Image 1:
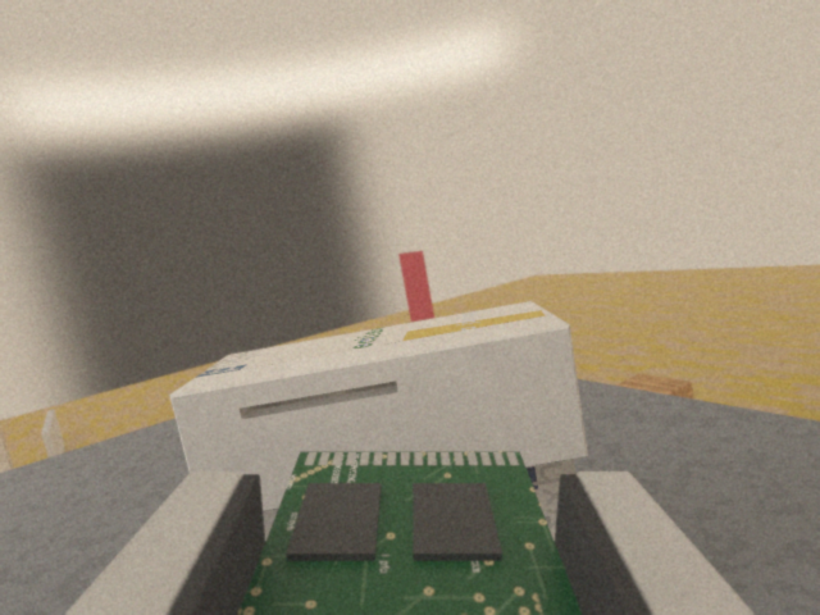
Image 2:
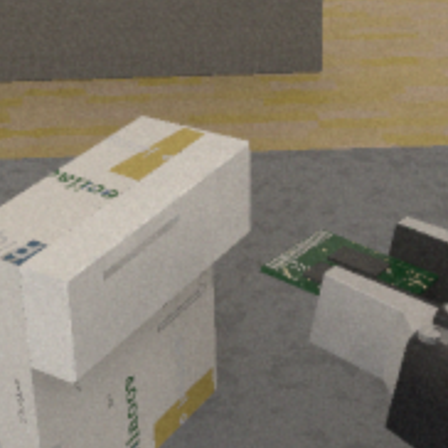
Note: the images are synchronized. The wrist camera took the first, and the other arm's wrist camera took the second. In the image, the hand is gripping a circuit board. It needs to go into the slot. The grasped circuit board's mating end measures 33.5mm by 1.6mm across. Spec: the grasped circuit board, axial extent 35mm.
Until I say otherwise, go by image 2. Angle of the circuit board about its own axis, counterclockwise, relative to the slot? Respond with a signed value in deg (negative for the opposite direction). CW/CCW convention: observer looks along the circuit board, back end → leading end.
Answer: -10
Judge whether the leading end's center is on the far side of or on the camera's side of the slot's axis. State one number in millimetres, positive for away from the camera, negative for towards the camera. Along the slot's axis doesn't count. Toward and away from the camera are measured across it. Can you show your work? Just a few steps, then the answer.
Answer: Image 2: leading end at (291, 249), slot at (142, 246)
Image 1: leading end at (410, 455), slot at (318, 400)
Let g be the gap along the axis, d the offset away from image 2's camera, and s the offset downward in image 2
s ≈ -10.1 mm
In image 2 it looks 36.9 mm out along the axis: 0.86 g + 0.51 d + 0.01 s = 36.9
In image 1 it looks 16.3 mm across the axis (right is positive): 1.0 d + 0.08 s = 16.3
Solving: g = 32.9 mm, d = 17.1 mm
=> +17.1
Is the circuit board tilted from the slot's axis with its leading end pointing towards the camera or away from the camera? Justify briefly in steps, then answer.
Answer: If it were straight, the circuit board would be seen about 66° from end-on
It's seen about 69° from end-on
Its back end leans 69 - 66 = 3° away from the camera, so its leading end points towards the camera
=> towards
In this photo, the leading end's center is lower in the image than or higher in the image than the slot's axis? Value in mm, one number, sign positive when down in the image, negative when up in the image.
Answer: -10.1
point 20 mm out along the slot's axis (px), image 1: (298, 435)
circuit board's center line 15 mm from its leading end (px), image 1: (410, 518)
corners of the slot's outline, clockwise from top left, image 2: (102, 272), (178, 213), (179, 222), (103, 281)
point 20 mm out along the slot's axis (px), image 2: (208, 266)
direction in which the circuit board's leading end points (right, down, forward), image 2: [-0.83, -0.33, 0.44]
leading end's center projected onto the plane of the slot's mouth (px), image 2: (184, 219)
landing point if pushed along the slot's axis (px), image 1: (410, 391)
